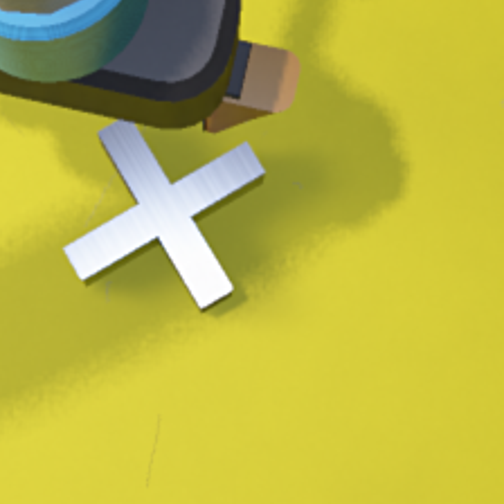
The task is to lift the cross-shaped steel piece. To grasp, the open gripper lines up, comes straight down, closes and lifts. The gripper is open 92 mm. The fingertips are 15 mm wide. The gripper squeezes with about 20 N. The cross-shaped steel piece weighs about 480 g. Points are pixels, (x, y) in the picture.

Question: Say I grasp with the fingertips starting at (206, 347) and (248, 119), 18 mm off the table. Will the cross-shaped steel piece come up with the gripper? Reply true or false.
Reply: true
